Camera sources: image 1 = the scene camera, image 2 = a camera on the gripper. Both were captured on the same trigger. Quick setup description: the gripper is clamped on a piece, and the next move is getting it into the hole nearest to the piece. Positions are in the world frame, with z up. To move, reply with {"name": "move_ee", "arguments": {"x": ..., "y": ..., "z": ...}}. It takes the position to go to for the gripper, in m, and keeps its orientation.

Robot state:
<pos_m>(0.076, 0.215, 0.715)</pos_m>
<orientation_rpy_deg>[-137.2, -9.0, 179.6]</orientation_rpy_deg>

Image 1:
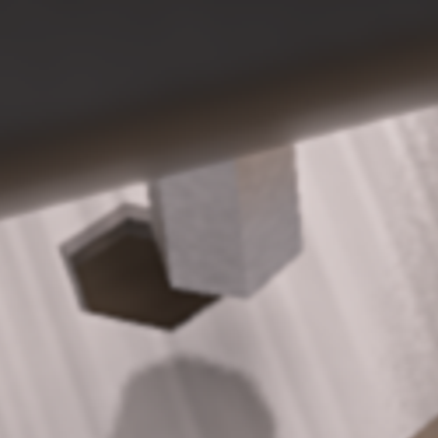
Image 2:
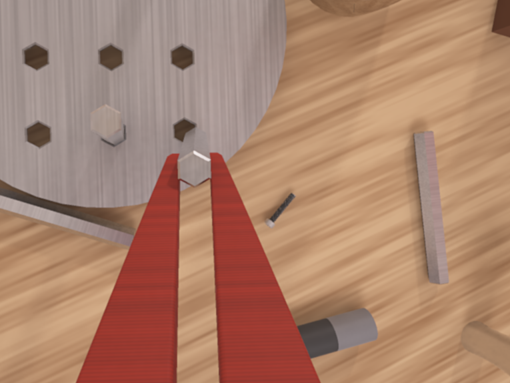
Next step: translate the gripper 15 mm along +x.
{"name": "move_ee", "arguments": {"x": 0.091, "y": 0.215, "z": 0.715}}
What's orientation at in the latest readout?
[-137.2, -9.0, 179.6]
